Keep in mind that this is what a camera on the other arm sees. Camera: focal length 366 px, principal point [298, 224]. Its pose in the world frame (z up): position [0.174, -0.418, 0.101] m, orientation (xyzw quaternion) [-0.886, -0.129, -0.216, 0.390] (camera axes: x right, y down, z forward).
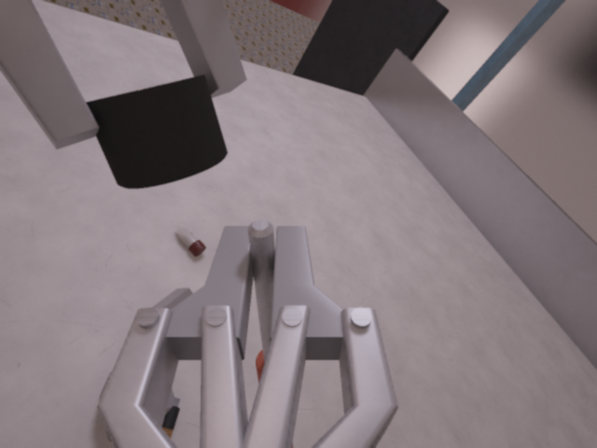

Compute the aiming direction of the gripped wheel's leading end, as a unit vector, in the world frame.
[0.65, -0.26, -0.71]
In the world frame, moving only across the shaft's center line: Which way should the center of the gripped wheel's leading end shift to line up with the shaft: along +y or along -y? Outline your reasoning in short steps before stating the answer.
Move right ≈ 18.3 mm, along [0.83, 0.32, 0.46]
Move farther from the camera ≈ -16.1 mm, along [-0.28, 0.95, -0.16]
y: 18.3 × 0.32 + -16.1 × 0.95 = -9.4 mm
Answer: -y
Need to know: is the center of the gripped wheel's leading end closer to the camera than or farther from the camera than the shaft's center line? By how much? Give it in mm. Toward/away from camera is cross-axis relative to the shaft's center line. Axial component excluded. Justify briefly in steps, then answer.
Leading end at [175, 168], shaft at [260, 224]
Gap along the axis ≈ 9.7 mm
Pushed straight on, it lands at [183, 198]
Its miss has a component of 38.4 px farther from the camera
Scale that way ≈ 2.39 px/mm
Offset = 38.4 / 2.39 = 16.1 mm
Answer: 16.1 mm farther
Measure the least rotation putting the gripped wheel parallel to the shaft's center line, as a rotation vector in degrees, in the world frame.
[13, 13, 7]
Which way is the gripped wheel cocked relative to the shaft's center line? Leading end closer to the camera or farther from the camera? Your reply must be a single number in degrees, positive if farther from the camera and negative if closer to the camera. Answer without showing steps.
-19
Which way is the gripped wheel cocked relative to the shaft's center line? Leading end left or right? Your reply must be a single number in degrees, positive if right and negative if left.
+7
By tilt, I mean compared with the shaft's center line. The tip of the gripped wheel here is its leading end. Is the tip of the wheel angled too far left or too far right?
Too far right
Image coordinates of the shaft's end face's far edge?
[258, 219]
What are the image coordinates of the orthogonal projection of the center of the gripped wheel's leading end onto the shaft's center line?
[257, 193]
